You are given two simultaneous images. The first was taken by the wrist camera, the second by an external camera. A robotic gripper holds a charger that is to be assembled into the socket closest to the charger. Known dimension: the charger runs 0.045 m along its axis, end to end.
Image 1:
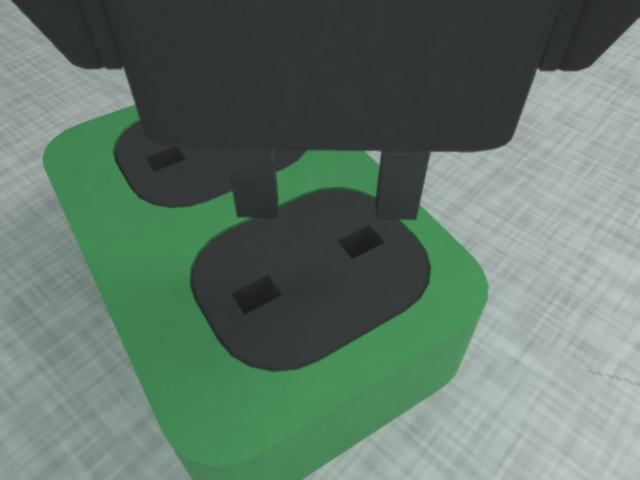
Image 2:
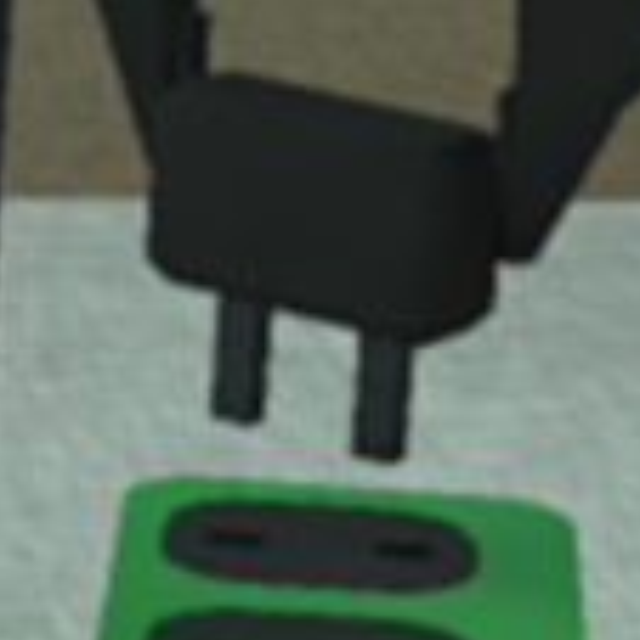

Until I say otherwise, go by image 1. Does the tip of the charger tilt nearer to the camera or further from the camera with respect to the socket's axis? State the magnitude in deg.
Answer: 0°
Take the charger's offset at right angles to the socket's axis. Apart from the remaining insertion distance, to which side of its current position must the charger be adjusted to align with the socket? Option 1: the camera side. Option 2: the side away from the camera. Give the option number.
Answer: 1
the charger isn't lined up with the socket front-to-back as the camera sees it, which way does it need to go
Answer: forward, toward the camera
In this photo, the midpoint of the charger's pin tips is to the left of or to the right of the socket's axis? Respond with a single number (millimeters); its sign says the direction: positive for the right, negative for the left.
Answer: 2.8
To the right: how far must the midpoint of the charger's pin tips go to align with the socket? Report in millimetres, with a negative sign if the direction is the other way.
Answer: -2.8
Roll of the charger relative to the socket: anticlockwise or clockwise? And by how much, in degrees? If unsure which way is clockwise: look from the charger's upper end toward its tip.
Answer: 33° clockwise
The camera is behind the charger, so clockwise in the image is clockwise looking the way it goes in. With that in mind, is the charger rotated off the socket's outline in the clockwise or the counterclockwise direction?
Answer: It's rotated off in the clockwise direction.
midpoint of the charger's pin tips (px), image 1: (326, 211)
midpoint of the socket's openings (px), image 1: (310, 267)
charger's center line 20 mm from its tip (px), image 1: (328, 109)
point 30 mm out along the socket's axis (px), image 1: (306, 136)
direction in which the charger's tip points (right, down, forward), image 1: [0.00, 0.63, 0.78]
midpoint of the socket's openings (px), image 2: (319, 545)
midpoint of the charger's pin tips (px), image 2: (306, 440)
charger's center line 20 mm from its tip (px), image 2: (318, 293)
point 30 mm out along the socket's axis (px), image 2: (337, 326)
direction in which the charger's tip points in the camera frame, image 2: [-0.10, 0.96, 0.26]
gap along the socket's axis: 13.9 mm
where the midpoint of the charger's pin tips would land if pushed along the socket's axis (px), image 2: (298, 541)
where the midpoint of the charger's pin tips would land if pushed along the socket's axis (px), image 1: (326, 263)
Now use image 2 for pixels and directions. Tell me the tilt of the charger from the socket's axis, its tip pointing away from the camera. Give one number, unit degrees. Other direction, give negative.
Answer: -1
